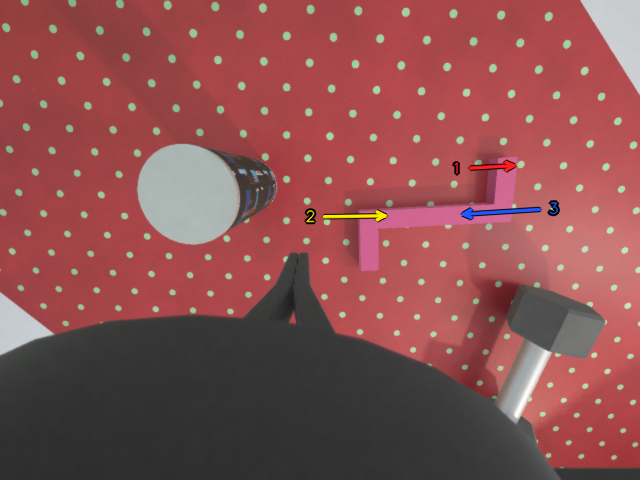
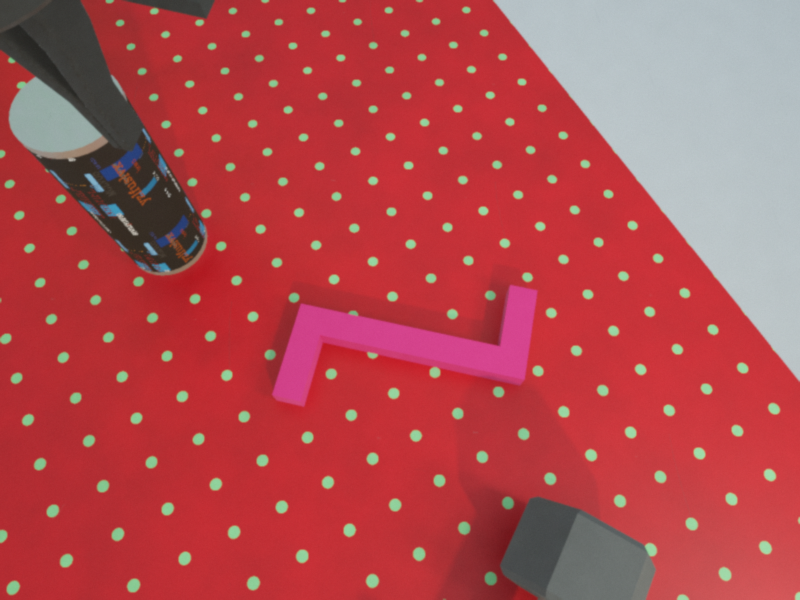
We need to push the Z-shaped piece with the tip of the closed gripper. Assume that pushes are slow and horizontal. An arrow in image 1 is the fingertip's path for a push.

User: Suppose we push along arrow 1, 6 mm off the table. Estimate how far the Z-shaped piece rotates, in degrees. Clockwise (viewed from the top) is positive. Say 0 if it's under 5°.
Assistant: 7
